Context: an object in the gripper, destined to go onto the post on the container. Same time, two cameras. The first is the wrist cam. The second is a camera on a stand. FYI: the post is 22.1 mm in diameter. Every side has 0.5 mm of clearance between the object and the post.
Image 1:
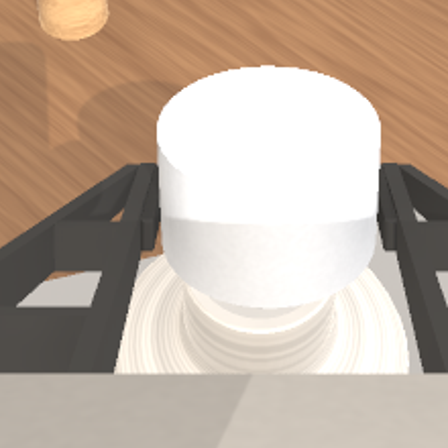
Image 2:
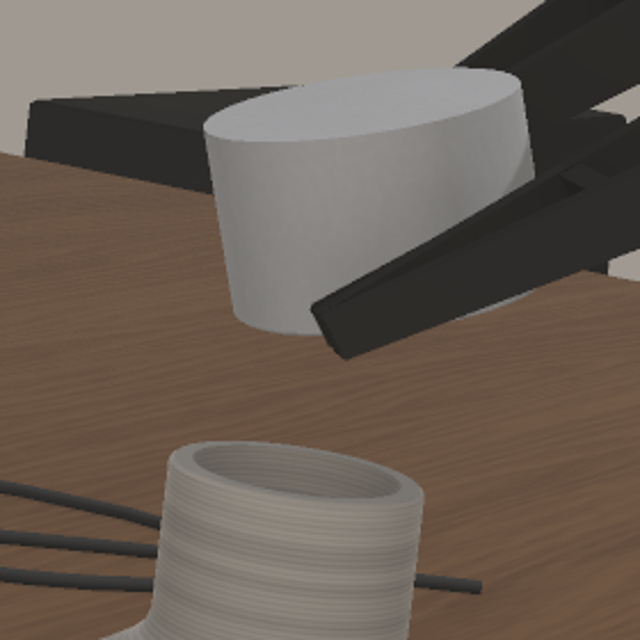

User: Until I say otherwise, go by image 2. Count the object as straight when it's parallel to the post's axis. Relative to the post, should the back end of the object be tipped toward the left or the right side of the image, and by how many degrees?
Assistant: Toward the right side, 15.4 degrees
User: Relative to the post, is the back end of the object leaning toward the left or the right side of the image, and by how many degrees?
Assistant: Toward the left side, 15.4 degrees
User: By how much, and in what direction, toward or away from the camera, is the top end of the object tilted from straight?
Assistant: 5.6° toward the camera
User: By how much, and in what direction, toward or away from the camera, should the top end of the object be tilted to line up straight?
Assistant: 5.6° away from the camera
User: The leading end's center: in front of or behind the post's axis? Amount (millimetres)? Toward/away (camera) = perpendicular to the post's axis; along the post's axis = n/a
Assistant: Behind, 3 mm
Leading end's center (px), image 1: (268, 235)
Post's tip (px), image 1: (260, 261)
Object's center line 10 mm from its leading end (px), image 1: (268, 171)
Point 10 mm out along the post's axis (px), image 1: (261, 219)
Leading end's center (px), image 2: (390, 291)
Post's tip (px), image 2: (296, 471)
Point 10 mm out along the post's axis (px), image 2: (310, 357)
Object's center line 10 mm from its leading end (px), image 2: (372, 180)
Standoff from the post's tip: 16 mm
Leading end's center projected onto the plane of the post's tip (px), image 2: (368, 475)
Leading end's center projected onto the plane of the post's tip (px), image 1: (266, 303)
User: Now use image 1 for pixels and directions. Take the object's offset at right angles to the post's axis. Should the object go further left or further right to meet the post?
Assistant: left
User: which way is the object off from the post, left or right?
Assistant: right
